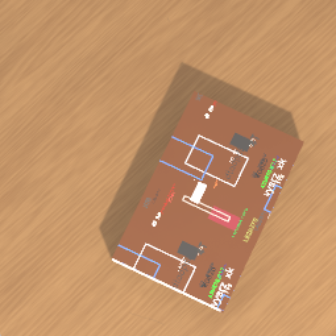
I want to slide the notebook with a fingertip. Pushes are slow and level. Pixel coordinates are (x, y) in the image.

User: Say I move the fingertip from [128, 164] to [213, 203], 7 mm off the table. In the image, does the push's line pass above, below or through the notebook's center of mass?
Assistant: Through it

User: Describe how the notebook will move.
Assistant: It slides along with almost no turn.
